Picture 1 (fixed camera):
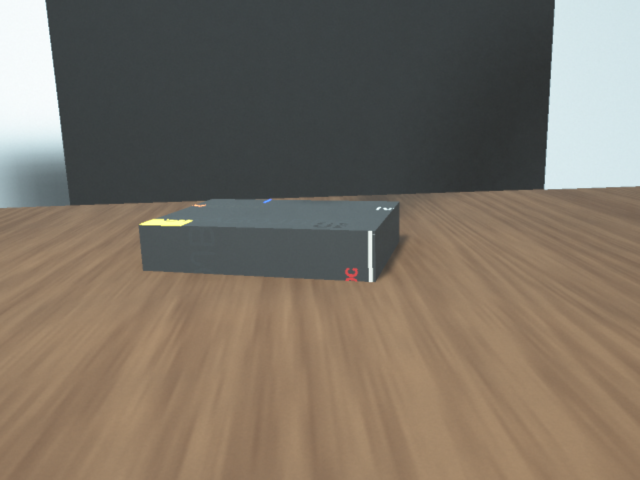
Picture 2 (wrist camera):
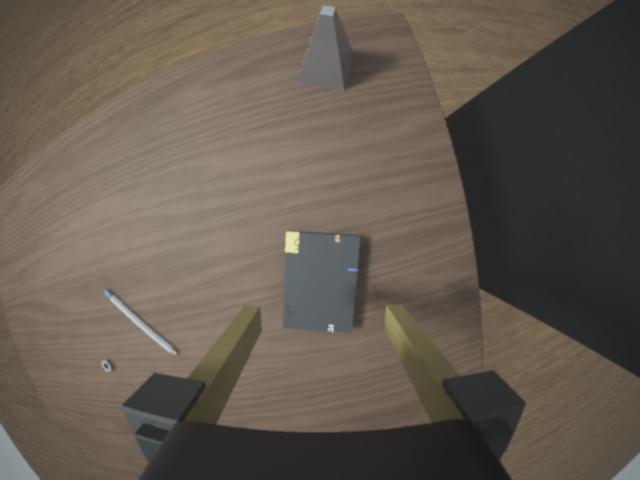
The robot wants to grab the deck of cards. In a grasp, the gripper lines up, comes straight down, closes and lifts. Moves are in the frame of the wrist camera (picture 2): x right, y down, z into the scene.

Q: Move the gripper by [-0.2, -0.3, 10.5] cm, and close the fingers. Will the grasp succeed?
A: Yes.

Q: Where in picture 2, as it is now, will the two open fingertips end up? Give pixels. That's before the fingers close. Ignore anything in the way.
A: [281, 285] and [358, 284]

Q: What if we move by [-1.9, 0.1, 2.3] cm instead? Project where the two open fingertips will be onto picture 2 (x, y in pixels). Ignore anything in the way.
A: [240, 308] and [348, 309]

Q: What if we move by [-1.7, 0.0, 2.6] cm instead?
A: [244, 307] and [352, 307]

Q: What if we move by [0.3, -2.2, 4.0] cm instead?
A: [275, 273] and [377, 272]

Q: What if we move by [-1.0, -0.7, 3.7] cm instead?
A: [257, 294] and [359, 294]
